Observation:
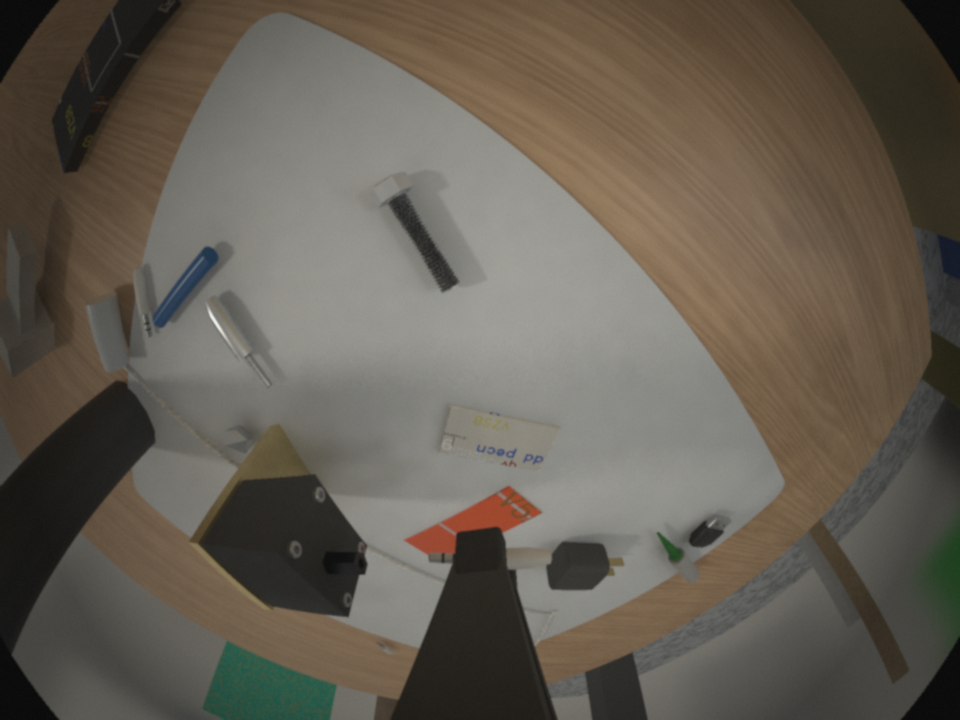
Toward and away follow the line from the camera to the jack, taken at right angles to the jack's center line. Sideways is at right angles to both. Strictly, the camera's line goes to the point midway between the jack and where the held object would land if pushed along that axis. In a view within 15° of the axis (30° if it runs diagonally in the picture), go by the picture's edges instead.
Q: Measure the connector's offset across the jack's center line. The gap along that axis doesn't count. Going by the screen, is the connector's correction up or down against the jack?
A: The correction is down on the screen.
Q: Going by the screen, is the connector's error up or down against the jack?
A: The error is up on the screen.
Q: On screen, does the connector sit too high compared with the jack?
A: Yes
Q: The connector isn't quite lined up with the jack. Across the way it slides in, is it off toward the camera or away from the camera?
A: toward
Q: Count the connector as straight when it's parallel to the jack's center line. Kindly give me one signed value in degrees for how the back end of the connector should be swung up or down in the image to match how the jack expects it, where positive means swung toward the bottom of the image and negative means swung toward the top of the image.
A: -8°
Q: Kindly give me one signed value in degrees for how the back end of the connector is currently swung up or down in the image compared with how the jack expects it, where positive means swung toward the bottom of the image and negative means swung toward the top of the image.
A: +8°
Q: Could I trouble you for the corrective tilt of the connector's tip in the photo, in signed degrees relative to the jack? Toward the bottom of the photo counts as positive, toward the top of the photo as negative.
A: +8°
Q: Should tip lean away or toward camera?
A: away
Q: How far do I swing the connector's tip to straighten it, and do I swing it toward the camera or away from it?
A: 11°, away from the camera
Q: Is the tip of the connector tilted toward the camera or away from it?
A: toward
